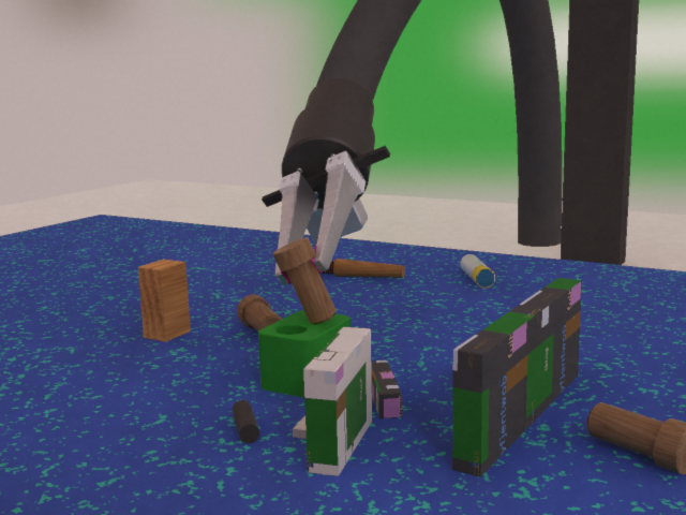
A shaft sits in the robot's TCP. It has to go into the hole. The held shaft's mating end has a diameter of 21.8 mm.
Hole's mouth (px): [291, 329]
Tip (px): [324, 318]
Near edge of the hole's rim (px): [291, 334]
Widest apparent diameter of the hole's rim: 32 px
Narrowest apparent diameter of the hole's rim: 10 px
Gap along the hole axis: 3.6 mm
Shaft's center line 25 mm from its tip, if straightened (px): [323, 286]
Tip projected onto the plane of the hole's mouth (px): [324, 323]
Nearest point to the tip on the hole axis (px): [291, 324]
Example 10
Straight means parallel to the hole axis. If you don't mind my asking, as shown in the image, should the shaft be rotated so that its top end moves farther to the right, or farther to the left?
Its top end should move 23° farther to the right.
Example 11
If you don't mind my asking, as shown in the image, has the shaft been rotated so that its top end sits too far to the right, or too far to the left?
Its top end sits 23° too far to the left.
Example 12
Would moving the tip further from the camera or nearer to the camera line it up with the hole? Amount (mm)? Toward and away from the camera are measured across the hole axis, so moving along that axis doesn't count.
Can't tell exactly from this view: probably between 15.0 mm nearer and 4.0 mm nearer. I'd look again from closer, or from another side.
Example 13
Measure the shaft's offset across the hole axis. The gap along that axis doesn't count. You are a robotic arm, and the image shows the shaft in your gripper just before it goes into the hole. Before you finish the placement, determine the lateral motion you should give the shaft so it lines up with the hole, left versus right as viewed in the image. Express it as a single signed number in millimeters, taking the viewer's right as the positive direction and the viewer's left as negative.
-24.7 mm
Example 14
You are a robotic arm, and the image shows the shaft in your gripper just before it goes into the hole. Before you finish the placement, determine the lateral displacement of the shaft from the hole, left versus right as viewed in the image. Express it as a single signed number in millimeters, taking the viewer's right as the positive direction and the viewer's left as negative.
+24.7 mm
